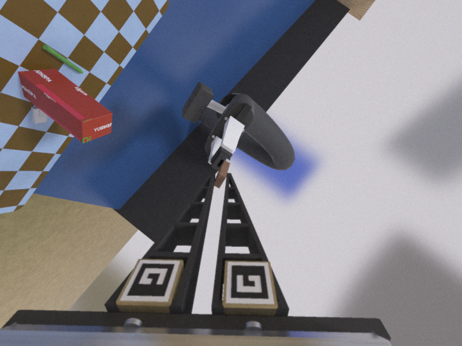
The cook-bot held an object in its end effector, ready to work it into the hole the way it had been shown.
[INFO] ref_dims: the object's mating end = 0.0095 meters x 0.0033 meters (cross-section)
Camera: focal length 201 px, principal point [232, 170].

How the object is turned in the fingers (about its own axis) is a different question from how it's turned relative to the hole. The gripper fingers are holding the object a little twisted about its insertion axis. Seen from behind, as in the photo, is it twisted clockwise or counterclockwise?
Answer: Clockwise
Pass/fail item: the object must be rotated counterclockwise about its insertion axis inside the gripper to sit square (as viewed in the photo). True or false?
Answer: True
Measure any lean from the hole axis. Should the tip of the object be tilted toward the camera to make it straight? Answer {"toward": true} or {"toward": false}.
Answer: {"toward": true}
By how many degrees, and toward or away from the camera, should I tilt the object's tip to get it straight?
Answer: 3.0 degrees, toward the camera.
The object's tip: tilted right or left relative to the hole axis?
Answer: right
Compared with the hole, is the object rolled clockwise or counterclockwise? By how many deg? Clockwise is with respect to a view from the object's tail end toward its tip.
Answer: Unclear from this view: probably between 1.0° clockwise and 29.0° counterclockwise. A closer look or another angle would help.
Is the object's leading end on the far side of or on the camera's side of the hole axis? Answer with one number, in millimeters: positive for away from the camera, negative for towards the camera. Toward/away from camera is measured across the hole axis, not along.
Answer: -12
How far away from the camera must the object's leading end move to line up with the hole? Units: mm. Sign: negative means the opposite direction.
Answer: 12
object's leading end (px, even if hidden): [225, 163]
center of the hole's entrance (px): [220, 163]
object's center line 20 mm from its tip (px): [222, 171]
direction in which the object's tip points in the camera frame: [0.09, -0.38, 0.92]
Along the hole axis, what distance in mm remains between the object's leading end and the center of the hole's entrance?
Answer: Unclear from this far: about 10 to 33 mm. A closer look would settle it.
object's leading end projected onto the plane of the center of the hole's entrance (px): [226, 154]
